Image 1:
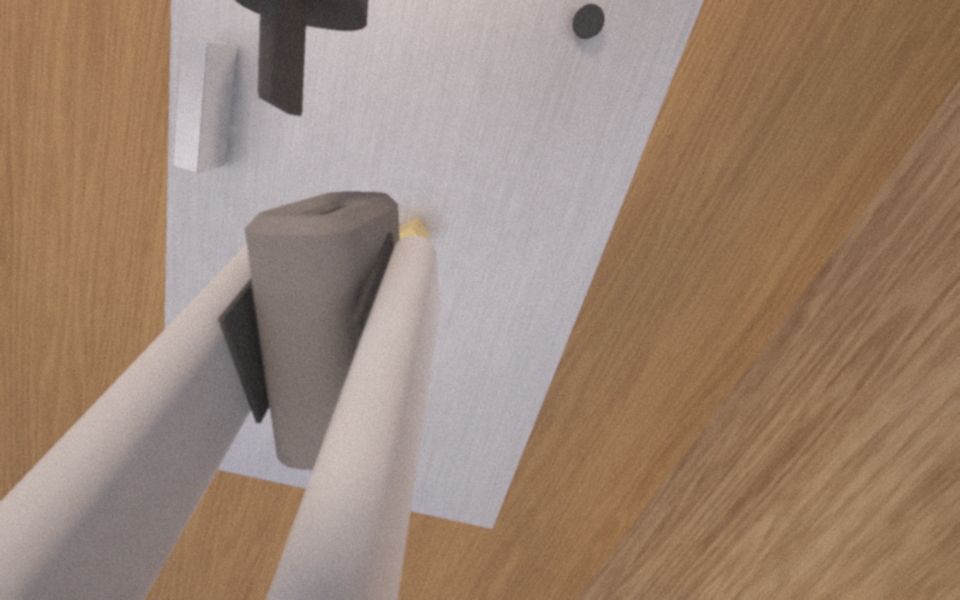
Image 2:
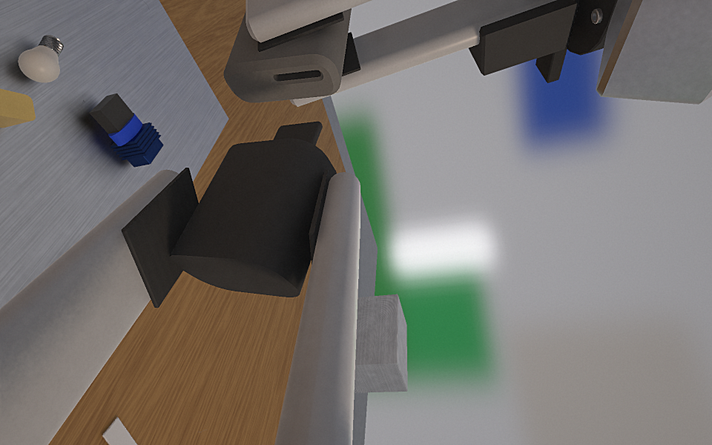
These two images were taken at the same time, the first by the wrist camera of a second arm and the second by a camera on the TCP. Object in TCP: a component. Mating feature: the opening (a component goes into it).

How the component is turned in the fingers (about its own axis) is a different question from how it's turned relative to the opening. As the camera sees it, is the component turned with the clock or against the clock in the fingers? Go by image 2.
against
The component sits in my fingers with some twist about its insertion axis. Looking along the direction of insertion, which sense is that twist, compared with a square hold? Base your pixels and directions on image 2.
Counterclockwise
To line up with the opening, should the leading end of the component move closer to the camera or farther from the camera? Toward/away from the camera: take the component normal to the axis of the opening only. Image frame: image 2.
Closer
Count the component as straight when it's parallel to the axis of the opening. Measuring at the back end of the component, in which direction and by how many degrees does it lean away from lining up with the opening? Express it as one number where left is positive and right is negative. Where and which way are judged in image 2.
+9.4°
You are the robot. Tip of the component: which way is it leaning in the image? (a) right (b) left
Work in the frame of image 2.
a
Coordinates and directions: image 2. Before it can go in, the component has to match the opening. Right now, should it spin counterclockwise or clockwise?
clockwise
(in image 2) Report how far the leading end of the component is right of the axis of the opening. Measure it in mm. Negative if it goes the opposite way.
5.0
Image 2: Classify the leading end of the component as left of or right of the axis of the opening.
Right
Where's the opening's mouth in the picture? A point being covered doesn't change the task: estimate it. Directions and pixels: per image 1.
(331, 207)
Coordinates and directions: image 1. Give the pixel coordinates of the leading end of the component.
(282, 107)
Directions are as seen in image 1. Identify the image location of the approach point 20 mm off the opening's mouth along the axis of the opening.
(321, 91)
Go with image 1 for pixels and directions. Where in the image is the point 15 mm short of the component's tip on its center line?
(285, 14)
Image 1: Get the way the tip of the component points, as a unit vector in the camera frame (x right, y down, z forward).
[-0.11, 0.98, 0.18]
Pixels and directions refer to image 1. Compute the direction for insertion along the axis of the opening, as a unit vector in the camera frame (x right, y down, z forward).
[-0.02, 0.95, 0.31]
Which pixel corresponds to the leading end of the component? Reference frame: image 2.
(300, 126)
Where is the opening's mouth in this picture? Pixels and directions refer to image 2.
(296, 77)
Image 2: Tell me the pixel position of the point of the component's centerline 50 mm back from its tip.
(245, 251)
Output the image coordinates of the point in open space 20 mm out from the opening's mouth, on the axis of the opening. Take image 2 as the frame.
(286, 120)
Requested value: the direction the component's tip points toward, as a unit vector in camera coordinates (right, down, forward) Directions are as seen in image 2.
[0.23, -0.84, 0.50]
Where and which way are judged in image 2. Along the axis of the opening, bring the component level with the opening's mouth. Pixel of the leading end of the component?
(308, 90)
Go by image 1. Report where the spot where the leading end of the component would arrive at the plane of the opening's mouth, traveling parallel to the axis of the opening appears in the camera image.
(292, 207)
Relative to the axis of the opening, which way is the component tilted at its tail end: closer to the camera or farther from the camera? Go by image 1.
Farther
